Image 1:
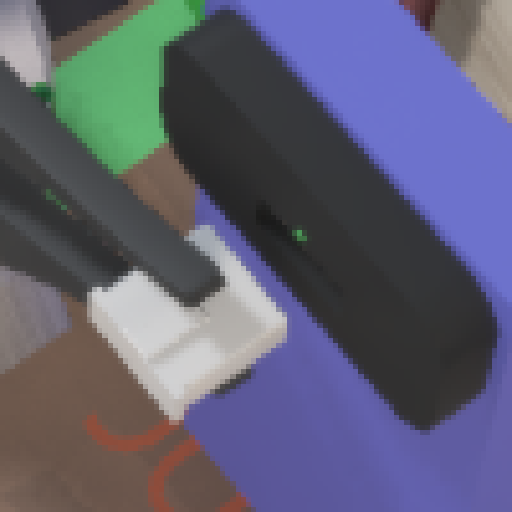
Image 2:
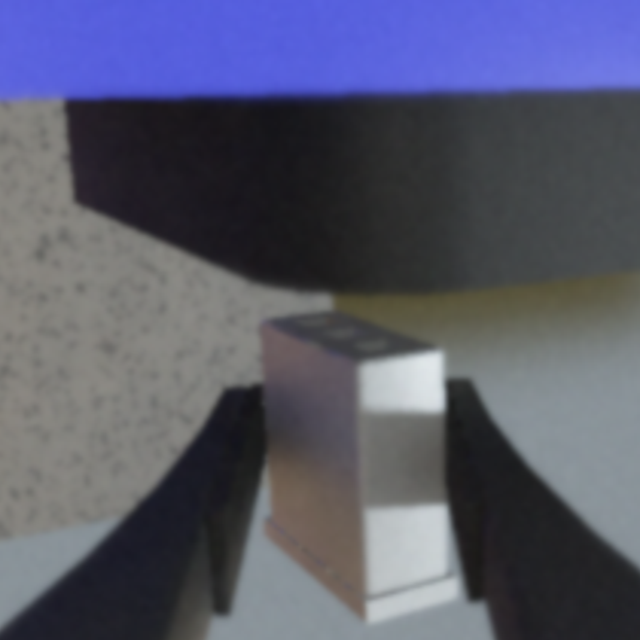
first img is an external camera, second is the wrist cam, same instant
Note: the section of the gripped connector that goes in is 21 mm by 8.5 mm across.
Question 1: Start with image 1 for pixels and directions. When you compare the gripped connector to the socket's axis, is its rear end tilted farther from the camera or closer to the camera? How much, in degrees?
0°
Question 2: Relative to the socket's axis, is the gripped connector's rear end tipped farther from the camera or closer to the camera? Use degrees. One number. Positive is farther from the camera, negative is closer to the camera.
0
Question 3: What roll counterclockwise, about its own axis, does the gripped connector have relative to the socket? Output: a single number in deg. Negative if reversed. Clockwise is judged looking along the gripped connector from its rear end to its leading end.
-2
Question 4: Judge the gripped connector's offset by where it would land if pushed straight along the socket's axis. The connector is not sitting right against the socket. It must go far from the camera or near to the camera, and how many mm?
Far from the camera, by 2.9 mm.
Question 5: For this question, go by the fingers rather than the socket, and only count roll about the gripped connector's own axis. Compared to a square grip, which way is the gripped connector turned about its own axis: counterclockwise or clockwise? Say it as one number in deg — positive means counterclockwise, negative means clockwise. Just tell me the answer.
-27
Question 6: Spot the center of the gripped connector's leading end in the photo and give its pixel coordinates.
(246, 281)
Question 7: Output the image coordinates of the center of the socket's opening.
(298, 256)
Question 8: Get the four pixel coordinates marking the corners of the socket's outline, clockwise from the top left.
(258, 194), (342, 291), (339, 317), (256, 221)
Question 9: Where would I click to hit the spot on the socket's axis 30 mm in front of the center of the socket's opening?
(148, 357)
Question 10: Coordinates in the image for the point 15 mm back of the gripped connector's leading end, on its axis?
(170, 332)
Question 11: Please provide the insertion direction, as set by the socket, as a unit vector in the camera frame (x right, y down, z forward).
[0.80, -0.54, 0.27]
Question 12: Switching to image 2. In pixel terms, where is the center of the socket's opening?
(306, 218)
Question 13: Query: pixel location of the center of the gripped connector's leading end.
(345, 332)
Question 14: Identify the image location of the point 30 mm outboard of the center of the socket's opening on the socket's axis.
(322, 541)
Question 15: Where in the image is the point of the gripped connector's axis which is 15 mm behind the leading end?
(351, 490)
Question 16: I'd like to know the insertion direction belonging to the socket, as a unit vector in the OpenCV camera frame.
[-0.01, -0.97, -0.26]
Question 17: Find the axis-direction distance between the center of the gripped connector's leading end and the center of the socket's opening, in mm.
10.5
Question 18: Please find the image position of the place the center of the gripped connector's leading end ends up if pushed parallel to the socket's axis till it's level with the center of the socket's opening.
(341, 215)
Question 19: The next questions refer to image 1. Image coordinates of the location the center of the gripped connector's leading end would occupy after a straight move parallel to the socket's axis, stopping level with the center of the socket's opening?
(299, 246)
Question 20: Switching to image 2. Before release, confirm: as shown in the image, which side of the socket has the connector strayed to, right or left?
Right
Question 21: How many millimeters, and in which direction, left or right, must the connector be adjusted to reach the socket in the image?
3.0 mm, left
